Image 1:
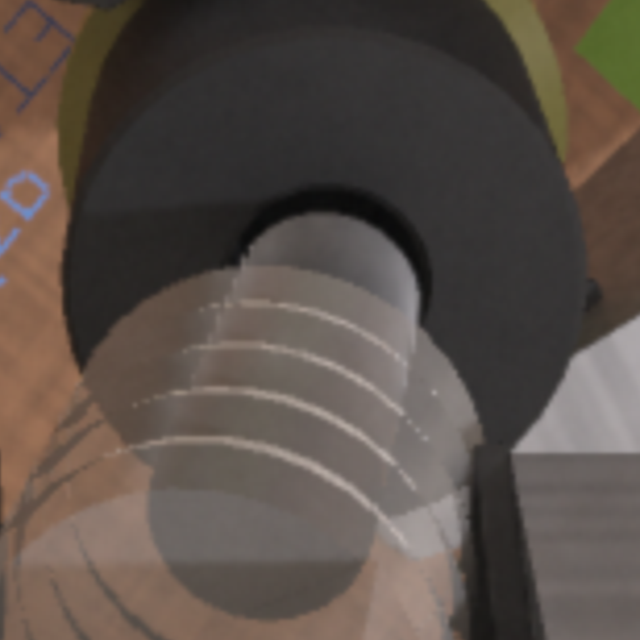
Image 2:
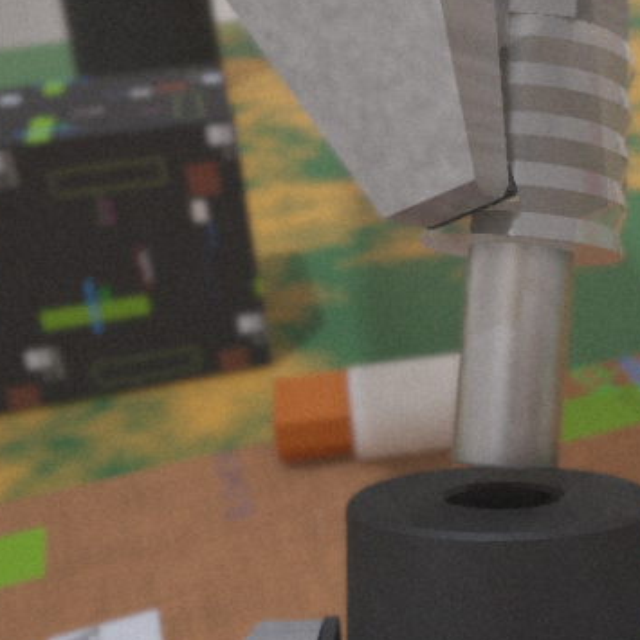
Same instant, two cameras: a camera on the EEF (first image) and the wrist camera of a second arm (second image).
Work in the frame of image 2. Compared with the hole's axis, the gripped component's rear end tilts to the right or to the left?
right
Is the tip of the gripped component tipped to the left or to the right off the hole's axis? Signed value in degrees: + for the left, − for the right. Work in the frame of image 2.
5
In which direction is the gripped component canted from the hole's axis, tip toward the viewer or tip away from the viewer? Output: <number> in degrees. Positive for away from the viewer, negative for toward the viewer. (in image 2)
-7
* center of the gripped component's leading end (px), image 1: (326, 301)
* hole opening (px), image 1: (325, 285)
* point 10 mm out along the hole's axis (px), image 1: (334, 389)
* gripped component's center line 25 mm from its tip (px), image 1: (231, 605)
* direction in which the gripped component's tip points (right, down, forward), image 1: [0.12, -0.13, 0.98]
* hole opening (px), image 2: (502, 494)
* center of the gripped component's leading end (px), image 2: (504, 465)
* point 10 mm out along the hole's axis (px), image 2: (501, 356)
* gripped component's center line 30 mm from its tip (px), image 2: (536, 65)
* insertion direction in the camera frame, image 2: [0.01, 1.00, 0.00]
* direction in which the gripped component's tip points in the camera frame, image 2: [-0.08, 0.99, -0.13]
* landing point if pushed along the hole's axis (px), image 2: (504, 494)
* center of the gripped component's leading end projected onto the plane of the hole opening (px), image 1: (325, 281)
